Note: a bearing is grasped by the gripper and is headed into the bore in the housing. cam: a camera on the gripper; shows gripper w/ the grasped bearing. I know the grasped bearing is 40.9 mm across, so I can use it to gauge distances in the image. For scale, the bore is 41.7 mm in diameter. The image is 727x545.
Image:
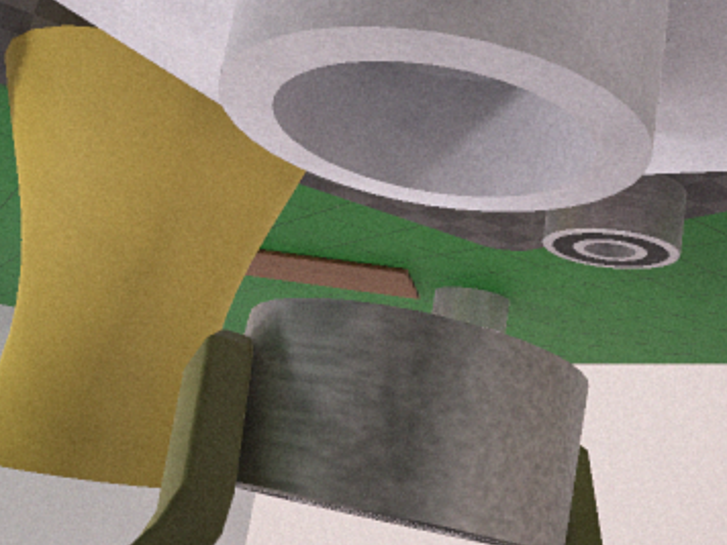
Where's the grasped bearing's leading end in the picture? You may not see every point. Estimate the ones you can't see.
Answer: (417, 356)
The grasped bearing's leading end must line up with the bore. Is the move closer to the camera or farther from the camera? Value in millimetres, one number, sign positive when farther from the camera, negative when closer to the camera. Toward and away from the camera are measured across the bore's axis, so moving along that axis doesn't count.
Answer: 2.2
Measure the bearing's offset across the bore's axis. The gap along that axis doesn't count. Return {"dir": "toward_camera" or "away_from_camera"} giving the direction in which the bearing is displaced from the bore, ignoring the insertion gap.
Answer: {"dir": "toward_camera"}
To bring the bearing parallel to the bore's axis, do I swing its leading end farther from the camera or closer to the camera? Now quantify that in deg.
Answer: 5 degrees closer
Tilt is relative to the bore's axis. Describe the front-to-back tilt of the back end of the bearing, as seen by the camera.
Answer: Leaning toward the camera
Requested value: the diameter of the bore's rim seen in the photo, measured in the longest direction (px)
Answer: 326
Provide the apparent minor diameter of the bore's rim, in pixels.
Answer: 125
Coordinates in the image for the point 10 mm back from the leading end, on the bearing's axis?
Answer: (399, 438)
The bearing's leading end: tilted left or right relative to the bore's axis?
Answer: Right
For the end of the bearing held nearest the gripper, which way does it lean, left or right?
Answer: left
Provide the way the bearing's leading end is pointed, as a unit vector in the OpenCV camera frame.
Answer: [0.21, -0.94, 0.28]
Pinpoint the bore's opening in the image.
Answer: (432, 141)
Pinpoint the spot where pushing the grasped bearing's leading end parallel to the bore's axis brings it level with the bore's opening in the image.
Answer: (452, 137)
